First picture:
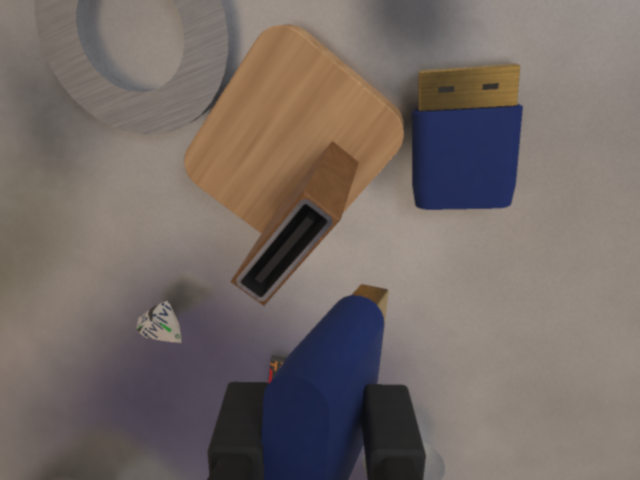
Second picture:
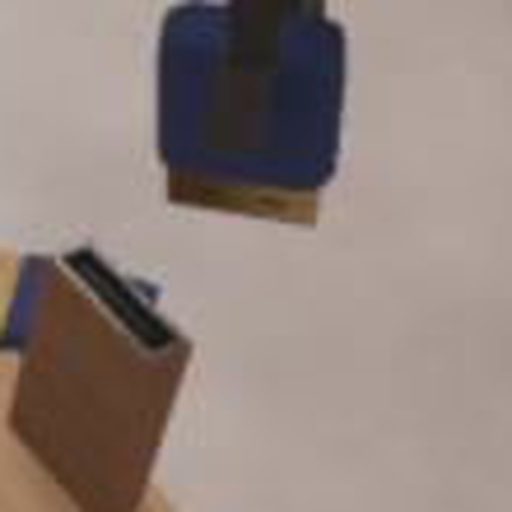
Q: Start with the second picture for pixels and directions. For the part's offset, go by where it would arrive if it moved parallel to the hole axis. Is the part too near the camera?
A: No
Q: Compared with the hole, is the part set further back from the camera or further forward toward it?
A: Further back
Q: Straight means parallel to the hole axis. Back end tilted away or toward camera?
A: toward
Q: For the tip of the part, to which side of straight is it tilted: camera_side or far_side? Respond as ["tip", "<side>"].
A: ["tip", "far_side"]
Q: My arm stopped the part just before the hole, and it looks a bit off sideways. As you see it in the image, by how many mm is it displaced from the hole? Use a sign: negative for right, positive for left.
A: -15.0 mm
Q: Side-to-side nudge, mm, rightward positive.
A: -15.0 mm
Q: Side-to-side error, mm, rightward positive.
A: 15.0 mm
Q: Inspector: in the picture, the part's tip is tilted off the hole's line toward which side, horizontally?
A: Right
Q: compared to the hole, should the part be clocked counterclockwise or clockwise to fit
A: clockwise
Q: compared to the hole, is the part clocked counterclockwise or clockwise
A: counterclockwise
